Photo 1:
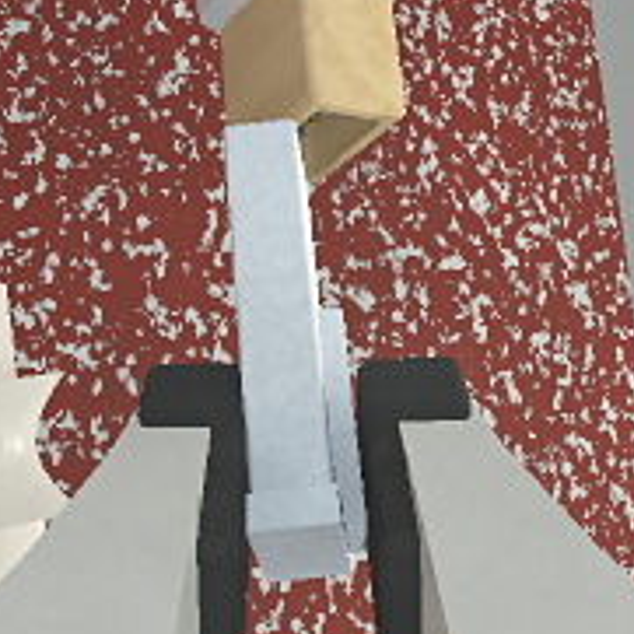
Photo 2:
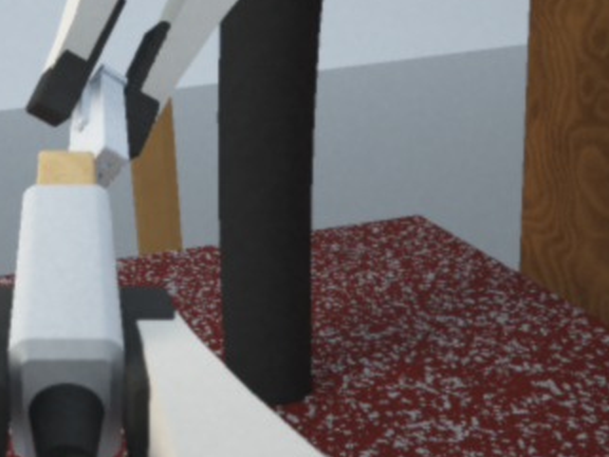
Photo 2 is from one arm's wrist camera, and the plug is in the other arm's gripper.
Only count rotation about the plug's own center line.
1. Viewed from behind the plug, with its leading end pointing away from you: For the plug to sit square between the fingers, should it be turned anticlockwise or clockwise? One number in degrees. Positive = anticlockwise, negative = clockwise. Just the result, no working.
-4
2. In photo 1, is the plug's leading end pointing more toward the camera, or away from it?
Away
